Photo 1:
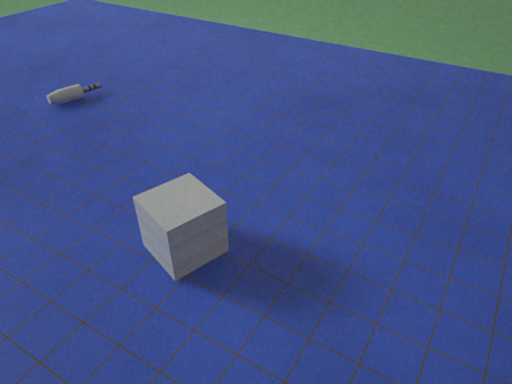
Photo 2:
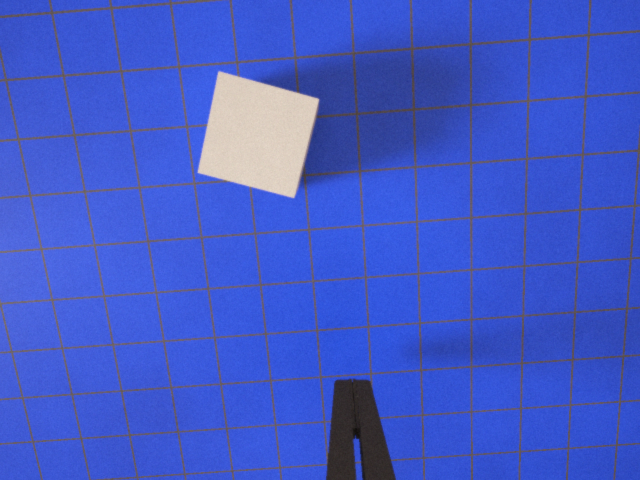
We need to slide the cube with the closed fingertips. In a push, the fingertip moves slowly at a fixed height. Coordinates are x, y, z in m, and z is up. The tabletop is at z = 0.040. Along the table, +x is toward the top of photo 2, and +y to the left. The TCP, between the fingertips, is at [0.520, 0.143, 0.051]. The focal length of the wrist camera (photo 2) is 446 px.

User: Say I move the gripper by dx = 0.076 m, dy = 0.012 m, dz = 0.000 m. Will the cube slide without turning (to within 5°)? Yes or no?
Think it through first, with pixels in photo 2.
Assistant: The push goes from [351, 383] to [309, 122].
In photo 2, it goes mostly up.
The center of mass is at [263, 137].
The push's line passes right of the center of mass.
Pushing up, right of the center of mass, turns it counterclockwise.
Answer: No

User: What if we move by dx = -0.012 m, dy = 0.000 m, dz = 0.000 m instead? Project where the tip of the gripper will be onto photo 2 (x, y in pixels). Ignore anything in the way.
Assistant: [351, 420]

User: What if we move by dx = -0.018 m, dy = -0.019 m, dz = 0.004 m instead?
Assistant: [416, 443]
